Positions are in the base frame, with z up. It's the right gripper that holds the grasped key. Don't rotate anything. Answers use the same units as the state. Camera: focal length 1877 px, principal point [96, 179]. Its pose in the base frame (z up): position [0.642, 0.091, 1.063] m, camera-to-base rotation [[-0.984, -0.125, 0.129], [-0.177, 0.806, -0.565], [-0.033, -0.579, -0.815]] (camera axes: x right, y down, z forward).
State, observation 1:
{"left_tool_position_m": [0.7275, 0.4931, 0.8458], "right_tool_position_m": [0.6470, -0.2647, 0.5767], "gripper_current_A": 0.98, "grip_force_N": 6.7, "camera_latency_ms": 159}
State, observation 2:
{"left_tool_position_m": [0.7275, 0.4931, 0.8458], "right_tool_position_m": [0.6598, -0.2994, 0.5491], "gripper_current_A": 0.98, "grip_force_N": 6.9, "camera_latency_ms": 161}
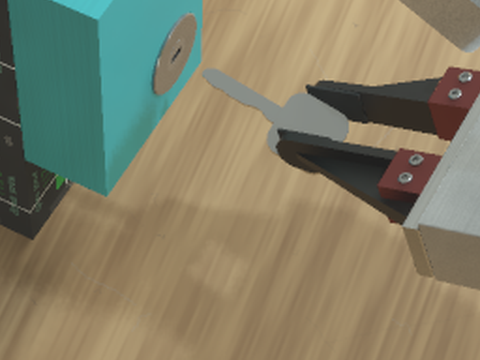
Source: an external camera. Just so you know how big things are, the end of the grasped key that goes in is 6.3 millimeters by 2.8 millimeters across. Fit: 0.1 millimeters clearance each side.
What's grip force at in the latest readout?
6.9 N
